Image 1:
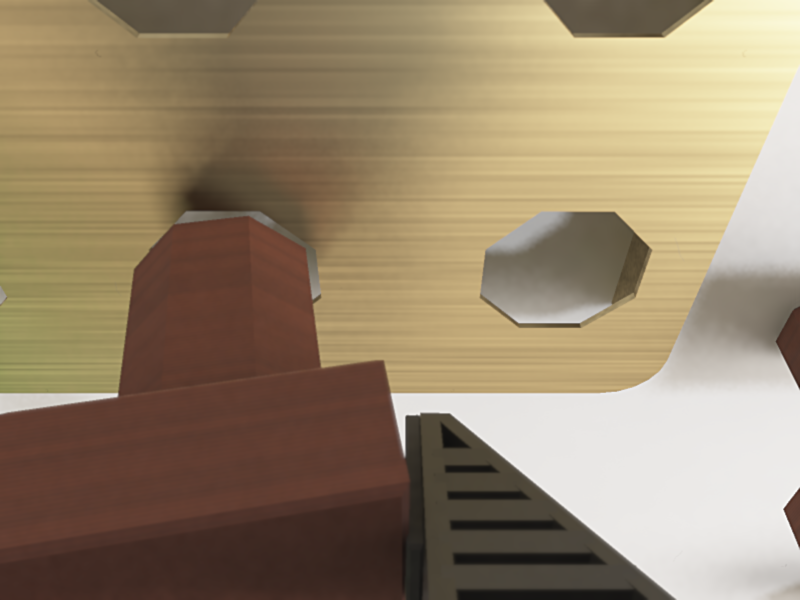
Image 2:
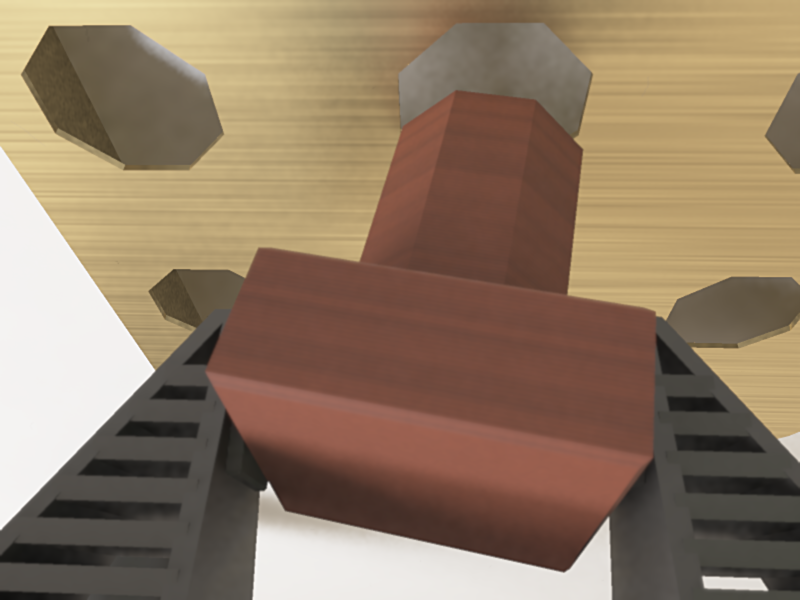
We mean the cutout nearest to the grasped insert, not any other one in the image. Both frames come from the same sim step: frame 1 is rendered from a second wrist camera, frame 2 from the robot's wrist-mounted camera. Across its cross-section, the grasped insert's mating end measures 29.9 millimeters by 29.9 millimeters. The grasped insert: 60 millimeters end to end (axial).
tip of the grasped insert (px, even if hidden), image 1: (227, 278)
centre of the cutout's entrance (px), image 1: (238, 274)
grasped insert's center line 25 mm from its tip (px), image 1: (228, 386)
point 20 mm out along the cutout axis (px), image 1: (219, 353)
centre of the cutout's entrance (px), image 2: (491, 106)
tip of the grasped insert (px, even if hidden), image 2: (489, 159)
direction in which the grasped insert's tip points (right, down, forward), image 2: [0.22, -0.81, 0.54]
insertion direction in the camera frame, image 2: [0.04, -0.83, 0.56]
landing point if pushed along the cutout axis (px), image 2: (488, 131)
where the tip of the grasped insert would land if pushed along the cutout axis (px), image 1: (233, 253)
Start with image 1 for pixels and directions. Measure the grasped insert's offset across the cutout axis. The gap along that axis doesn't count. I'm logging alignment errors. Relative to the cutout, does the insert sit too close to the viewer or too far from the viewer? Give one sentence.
It sits too close to the viewer.
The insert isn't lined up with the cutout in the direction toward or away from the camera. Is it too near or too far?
Too near
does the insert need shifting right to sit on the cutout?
yes
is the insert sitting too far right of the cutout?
no
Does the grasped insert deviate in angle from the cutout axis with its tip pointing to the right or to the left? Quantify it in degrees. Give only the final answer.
left, 9.7 deg
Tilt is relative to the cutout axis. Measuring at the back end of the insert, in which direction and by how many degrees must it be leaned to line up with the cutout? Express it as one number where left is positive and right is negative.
+9.7°
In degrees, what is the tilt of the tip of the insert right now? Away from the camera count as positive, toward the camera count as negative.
+3.7°
